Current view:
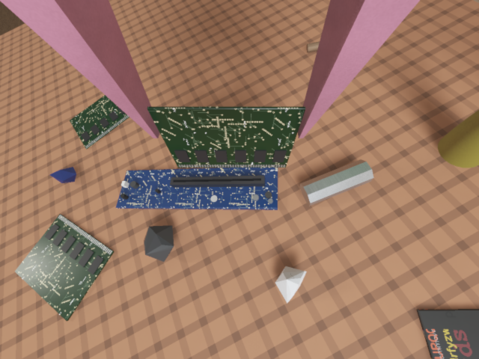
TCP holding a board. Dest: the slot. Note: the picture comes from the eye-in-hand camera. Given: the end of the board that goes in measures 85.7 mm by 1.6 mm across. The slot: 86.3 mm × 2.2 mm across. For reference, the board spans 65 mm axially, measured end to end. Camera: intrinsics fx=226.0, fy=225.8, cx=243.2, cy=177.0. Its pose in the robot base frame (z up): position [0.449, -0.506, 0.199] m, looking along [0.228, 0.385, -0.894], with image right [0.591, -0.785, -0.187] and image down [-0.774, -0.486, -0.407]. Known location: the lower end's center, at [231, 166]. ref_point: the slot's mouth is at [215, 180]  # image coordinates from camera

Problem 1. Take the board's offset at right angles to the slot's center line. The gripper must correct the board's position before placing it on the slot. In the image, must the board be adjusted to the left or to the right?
To the left
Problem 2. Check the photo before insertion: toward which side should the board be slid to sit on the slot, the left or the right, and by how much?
The left, 23.1 mm
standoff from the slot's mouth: 30.1 mm
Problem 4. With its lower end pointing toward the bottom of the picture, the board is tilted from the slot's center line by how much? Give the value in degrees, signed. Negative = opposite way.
+2
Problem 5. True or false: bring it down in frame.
False
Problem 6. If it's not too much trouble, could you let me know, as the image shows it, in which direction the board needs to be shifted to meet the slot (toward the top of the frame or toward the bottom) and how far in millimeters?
Toward the top of the frame, 2.9 mm
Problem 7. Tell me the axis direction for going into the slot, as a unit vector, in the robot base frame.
[0.00, 0.00, -1.00]
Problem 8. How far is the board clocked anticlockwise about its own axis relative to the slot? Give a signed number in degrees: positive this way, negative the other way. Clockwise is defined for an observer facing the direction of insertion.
+4
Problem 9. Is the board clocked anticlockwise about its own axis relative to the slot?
yes
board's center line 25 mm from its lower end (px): [230, 148]
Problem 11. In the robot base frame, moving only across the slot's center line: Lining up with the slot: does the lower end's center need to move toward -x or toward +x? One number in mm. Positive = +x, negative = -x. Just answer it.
-11.5
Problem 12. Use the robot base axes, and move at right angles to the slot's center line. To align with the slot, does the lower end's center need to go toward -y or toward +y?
+y
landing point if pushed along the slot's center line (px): [239, 181]
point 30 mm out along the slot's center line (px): [204, 165]
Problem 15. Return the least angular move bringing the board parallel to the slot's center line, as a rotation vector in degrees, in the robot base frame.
[-7, -8, 0]
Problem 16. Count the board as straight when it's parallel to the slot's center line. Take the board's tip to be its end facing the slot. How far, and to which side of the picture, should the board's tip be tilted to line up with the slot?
11° to the right
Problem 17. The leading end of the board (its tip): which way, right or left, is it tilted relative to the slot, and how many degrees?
Left, 11°
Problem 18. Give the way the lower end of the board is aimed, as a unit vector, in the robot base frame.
[-0.15, 0.12, -0.98]
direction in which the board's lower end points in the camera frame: [0.00, 0.45, 0.89]
